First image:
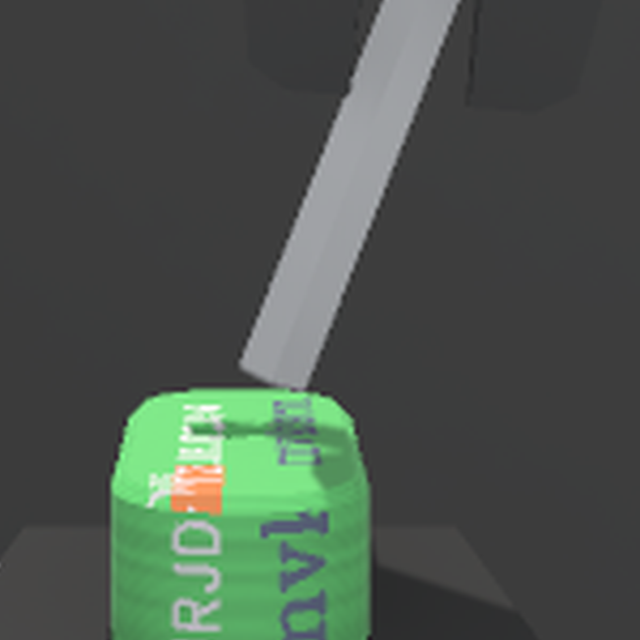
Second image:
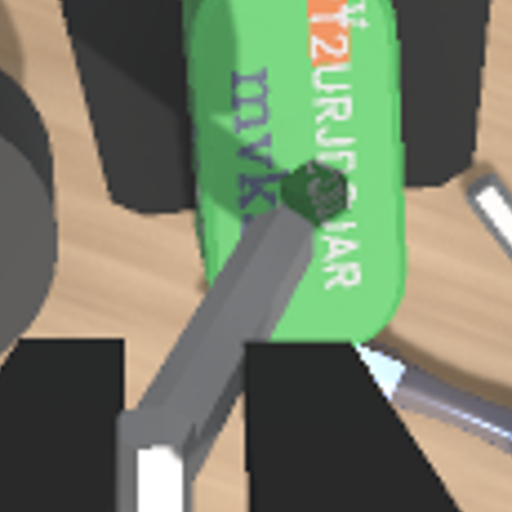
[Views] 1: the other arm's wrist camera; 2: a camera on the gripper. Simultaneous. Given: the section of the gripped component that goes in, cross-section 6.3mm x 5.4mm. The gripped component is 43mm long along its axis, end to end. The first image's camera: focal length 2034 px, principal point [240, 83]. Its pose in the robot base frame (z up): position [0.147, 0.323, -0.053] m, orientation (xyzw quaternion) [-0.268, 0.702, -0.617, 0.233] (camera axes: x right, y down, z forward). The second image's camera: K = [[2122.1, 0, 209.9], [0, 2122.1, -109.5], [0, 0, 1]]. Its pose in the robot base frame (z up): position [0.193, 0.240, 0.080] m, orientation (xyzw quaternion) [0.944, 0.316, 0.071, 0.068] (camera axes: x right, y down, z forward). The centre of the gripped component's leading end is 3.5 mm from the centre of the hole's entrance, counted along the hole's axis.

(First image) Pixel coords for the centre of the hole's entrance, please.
[228, 428]

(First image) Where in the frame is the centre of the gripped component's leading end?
[271, 378]

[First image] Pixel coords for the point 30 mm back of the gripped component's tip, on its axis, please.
[411, 23]

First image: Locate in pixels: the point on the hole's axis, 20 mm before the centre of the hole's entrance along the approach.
[228, 171]

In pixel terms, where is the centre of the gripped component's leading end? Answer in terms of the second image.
[284, 235]

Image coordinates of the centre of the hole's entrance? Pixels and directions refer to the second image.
[314, 194]

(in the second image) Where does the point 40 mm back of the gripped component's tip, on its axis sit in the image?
[149, 471]

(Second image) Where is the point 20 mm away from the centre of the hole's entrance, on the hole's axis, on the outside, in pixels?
[351, 293]

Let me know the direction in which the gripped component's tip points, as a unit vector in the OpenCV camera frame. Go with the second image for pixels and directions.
[0.27, -0.26, 0.93]

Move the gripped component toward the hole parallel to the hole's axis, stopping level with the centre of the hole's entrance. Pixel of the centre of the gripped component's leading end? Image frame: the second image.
[278, 219]

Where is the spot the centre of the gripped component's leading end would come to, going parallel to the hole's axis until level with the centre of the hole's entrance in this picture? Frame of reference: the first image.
[271, 422]

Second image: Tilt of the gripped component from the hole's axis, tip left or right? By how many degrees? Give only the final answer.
right, 20.5 deg

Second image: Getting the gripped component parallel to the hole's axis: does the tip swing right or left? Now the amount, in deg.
left, 20.5 deg

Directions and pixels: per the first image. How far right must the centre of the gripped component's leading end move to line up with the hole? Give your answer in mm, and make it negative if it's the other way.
-3

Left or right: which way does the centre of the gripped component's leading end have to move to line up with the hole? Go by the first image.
left
